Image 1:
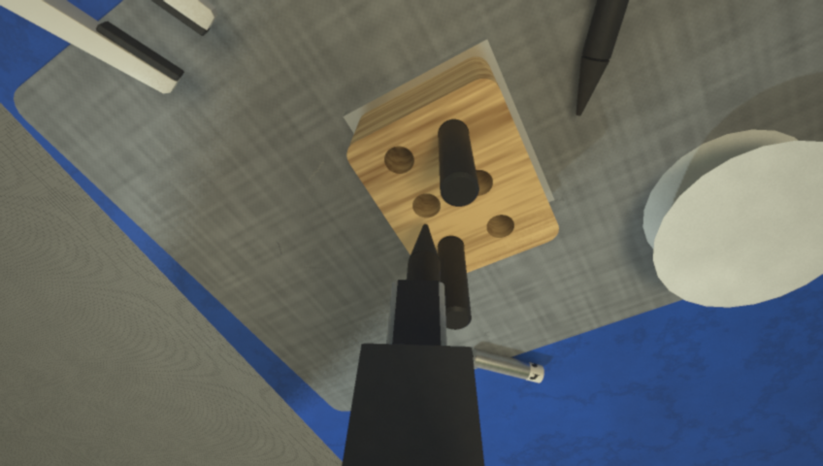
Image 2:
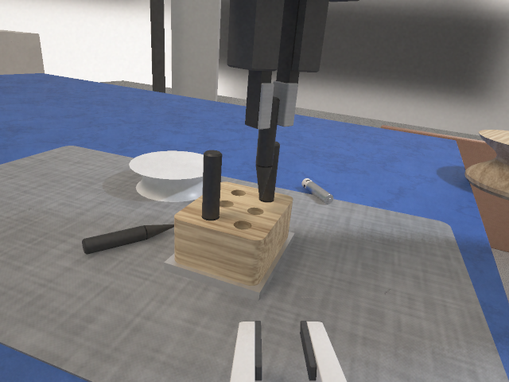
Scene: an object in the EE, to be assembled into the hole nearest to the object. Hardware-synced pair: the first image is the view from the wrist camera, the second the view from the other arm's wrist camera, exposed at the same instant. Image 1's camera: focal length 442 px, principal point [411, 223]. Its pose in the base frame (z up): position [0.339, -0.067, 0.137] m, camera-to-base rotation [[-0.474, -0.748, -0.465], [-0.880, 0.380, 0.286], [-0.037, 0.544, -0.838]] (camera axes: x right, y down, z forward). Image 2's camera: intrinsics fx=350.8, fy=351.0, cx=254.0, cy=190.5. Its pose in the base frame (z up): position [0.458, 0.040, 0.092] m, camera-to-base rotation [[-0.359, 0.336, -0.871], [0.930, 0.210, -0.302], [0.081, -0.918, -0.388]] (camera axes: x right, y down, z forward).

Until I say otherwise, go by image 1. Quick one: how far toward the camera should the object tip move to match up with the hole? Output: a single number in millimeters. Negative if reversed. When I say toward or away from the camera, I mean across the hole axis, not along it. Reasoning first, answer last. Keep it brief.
Image 1: tip at [425, 226], hole at [426, 205]
Image 2: tip at [260, 197], hole at [255, 211]
Let g be the gap along the axis, d the offset away from image 1's camera, and s the offset to the right in image 1
s ≈ -0.3 mm
In image 1 it looks 7.5 mm out along the axis: 0.51 g + 0.86 d = 7.5
In image 2 it looks 9.1 mm out along the axis: 0.9 g + 0.3 d + 0.32 s = 9.1
Solving: g = 9.1 mm, d = 3.3 mm
=> 3.3
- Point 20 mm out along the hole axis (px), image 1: [426, 235]
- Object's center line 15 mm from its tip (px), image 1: [424, 249]
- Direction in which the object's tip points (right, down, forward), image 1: [0.05, -0.54, 0.84]
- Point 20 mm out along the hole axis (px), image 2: [258, 182]
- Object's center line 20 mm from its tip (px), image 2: [263, 168]
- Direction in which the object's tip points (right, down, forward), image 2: [-0.08, 0.91, 0.40]
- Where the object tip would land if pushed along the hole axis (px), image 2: [259, 210]
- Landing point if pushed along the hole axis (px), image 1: [425, 213]
